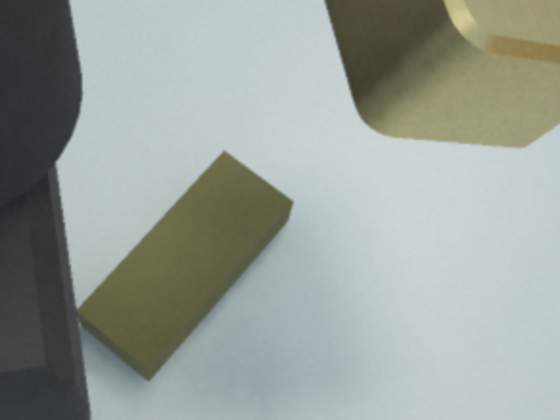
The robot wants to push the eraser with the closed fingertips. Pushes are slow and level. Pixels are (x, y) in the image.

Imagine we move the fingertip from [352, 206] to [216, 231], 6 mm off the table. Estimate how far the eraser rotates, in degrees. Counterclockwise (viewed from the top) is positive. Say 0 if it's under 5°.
19
